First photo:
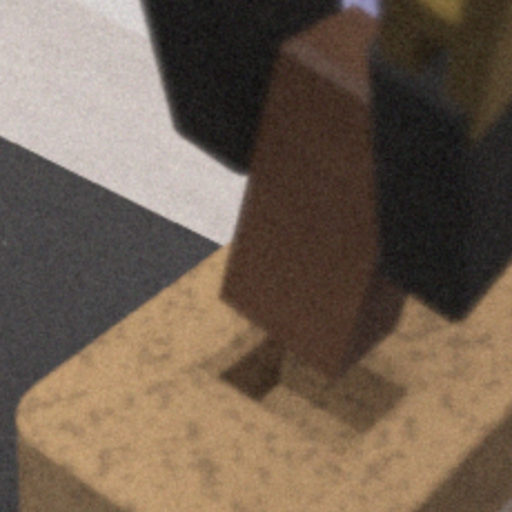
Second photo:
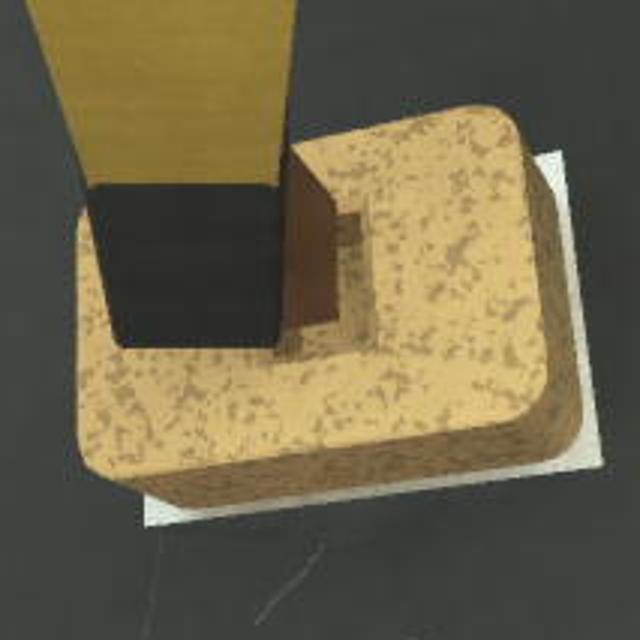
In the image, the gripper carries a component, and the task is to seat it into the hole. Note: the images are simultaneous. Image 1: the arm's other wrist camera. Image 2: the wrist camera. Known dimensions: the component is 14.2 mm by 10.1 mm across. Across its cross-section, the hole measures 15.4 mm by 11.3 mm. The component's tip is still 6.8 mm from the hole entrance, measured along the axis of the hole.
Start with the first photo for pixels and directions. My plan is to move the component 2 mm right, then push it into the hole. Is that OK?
No. Swing the component's tail end 7 degrees left, pivoting on its leading end. Then make that move, and guide it straight in.
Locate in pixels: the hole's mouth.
(315, 374)
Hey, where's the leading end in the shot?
(305, 321)
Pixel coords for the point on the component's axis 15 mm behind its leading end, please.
(340, 207)
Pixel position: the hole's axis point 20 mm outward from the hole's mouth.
(337, 220)
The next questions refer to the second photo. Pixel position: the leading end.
(296, 272)
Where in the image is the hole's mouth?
(312, 279)
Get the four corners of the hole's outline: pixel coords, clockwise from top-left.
(261, 225), (355, 206), (365, 337), (268, 354)
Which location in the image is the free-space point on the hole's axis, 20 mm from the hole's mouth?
(241, 216)
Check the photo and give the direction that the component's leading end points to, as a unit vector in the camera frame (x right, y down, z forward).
[0.42, 0.40, 0.81]
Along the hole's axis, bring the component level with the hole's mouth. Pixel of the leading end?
(318, 291)
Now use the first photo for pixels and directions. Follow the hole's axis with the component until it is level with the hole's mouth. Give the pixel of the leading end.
(299, 370)
